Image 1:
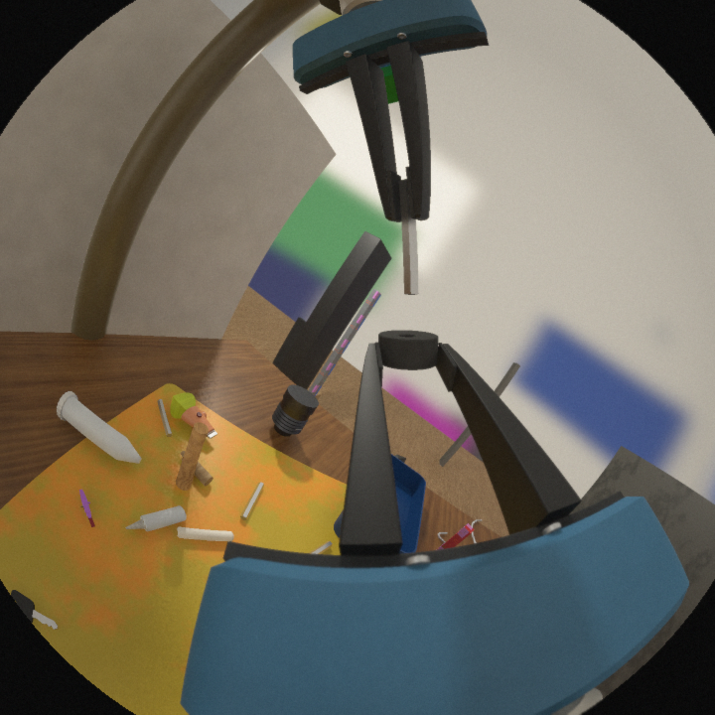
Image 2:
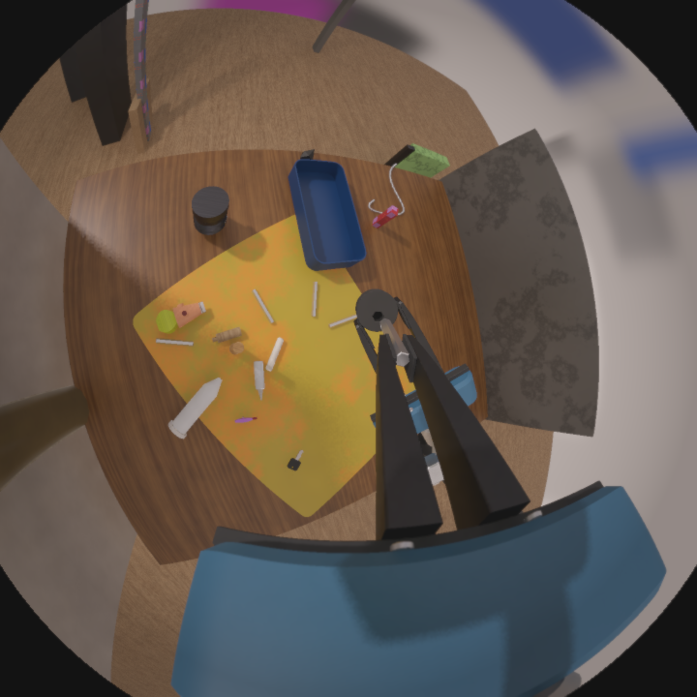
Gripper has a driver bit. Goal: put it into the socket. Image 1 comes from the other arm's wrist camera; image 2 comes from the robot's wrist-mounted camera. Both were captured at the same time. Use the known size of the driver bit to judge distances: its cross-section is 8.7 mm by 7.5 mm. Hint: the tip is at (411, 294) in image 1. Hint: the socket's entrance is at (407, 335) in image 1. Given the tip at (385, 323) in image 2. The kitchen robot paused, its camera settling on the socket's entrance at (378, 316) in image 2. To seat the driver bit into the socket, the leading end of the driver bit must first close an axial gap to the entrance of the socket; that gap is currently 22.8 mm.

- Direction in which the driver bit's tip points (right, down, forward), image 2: [-0.01, -0.38, 0.92]

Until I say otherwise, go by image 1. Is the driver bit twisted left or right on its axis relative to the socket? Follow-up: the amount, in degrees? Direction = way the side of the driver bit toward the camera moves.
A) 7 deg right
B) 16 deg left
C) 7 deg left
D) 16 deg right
B

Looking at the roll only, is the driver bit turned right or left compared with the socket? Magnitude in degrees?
Left, 16 deg

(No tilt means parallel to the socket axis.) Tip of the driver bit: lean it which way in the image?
Left
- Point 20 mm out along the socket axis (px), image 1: (408, 299)
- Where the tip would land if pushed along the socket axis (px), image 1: (410, 336)
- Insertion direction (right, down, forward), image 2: [-0.02, -0.31, 0.95]

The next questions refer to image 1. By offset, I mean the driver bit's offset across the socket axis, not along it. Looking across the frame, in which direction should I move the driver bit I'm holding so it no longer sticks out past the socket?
To the left.

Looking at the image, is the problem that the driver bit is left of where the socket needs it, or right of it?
It's right of it.
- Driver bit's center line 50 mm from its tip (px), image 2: (397, 349)
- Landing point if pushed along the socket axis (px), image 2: (380, 317)

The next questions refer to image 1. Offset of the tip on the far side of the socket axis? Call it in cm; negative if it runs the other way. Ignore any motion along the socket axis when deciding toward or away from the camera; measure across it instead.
-0.1

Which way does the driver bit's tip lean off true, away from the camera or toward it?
Away
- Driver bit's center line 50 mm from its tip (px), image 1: (407, 203)

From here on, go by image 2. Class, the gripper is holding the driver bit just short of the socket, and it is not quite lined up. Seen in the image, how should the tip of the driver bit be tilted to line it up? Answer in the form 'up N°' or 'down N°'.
down 5°

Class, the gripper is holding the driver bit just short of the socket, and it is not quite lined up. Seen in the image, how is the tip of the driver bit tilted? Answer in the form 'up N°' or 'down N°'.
up 5°
